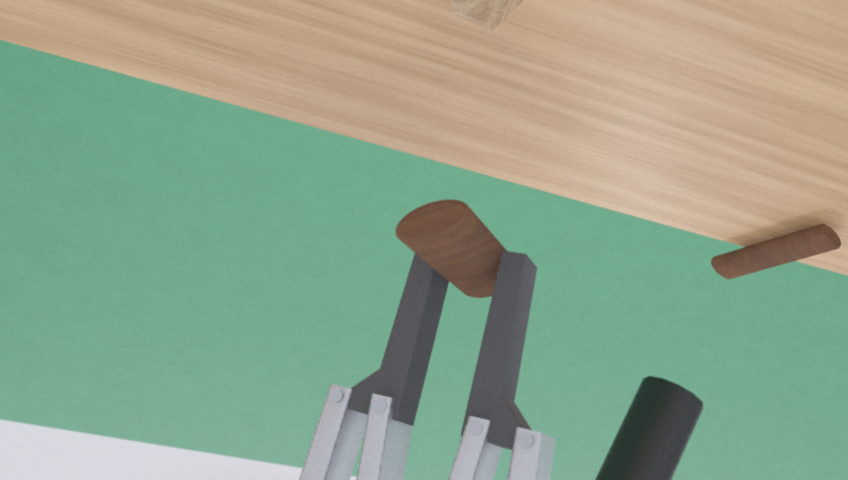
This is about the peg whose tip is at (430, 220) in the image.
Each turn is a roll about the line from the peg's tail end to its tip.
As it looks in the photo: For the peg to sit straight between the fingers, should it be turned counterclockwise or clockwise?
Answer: clockwise
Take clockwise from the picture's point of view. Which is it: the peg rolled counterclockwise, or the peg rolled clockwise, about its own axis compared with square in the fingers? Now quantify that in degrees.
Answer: 26° counterclockwise
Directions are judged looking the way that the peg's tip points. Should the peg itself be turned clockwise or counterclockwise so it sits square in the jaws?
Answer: counterclockwise
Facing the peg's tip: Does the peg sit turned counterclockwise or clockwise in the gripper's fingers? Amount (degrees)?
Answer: 26° counterclockwise
